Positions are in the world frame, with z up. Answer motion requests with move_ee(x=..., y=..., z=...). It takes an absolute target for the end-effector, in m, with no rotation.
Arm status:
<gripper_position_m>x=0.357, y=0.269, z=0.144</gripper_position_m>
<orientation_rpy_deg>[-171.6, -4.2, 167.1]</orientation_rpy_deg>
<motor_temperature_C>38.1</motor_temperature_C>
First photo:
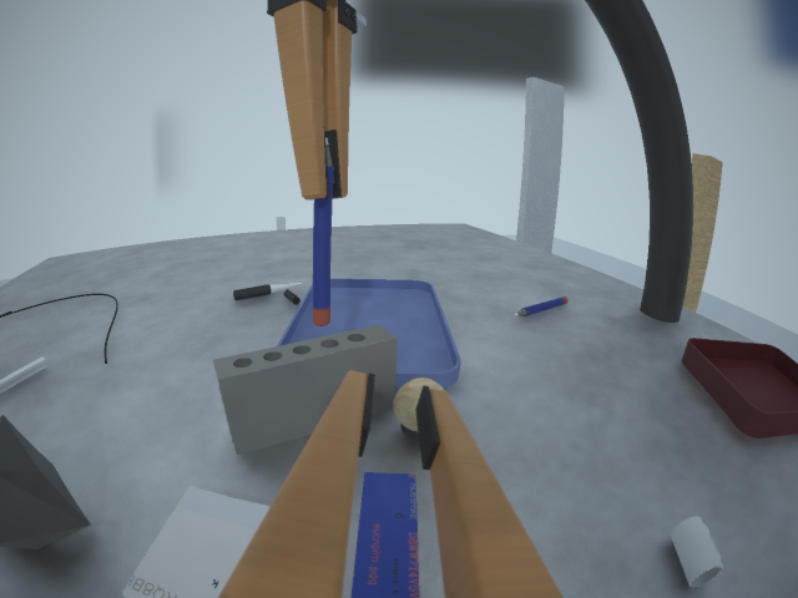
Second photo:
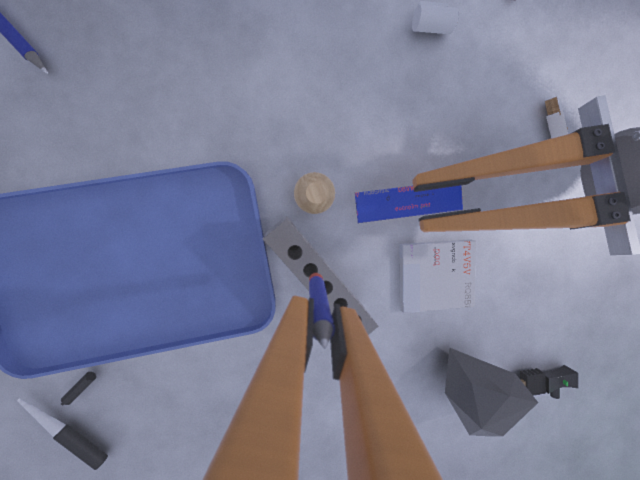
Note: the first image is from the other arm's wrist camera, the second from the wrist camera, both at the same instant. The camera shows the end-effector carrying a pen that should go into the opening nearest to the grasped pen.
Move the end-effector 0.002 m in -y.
move_ee(x=0.357, y=0.267, z=0.144)
